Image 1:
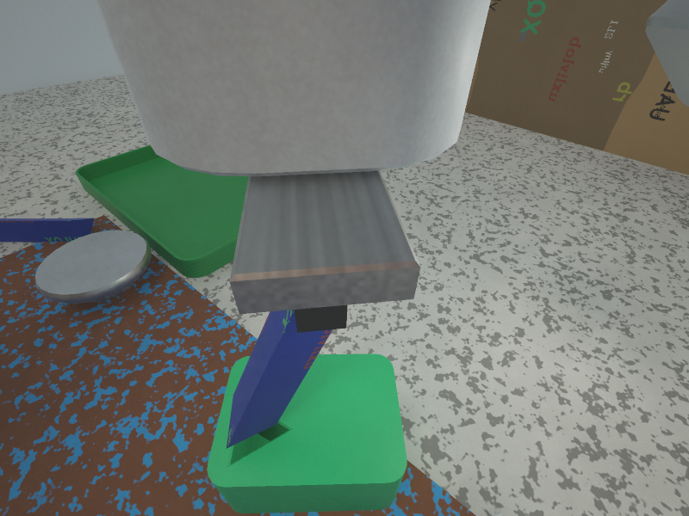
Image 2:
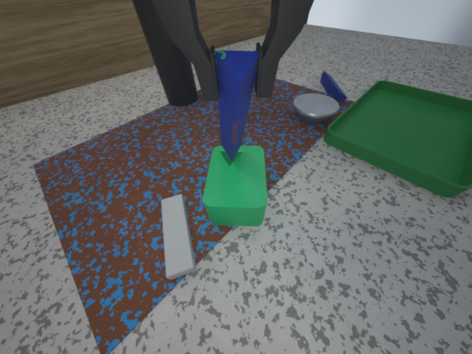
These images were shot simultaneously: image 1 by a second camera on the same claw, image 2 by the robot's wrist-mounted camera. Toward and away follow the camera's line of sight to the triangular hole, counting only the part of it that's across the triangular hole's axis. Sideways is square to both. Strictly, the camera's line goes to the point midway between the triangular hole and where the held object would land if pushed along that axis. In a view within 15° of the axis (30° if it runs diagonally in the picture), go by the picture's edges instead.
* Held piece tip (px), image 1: [245, 421]
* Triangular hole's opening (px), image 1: [254, 429]
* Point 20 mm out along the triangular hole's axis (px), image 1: [245, 408]
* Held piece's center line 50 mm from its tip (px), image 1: [284, 345]
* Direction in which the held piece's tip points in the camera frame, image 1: [-0.41, 0.76, 0.50]
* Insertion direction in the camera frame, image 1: [-0.01, 0.75, 0.66]
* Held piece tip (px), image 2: [231, 149]
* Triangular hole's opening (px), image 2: [230, 155]
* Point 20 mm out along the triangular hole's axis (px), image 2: [229, 140]
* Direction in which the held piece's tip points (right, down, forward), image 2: [-0.06, 0.26, 0.96]
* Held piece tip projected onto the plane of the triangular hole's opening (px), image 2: [231, 153]
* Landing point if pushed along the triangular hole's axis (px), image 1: [248, 427]

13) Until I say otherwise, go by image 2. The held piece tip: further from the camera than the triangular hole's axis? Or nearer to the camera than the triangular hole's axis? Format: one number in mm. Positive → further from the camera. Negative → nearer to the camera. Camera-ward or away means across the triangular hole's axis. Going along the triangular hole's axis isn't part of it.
3

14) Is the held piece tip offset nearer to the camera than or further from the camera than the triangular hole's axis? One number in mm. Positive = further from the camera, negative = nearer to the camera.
3

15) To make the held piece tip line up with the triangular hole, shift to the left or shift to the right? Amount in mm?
Left, 2 mm

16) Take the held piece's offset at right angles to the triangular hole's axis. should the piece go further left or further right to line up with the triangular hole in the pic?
further left

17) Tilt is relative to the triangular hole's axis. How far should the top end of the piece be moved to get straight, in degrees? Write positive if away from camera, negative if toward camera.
+25°

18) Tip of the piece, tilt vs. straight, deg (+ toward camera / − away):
-25°

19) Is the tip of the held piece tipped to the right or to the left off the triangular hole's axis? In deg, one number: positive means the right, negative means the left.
-4

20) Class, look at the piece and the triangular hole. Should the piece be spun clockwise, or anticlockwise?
clockwise

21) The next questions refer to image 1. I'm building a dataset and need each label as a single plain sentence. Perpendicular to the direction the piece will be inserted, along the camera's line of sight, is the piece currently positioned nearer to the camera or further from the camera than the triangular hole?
It is positioned further from the camera.

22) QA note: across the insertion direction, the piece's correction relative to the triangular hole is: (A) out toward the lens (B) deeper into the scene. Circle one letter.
A
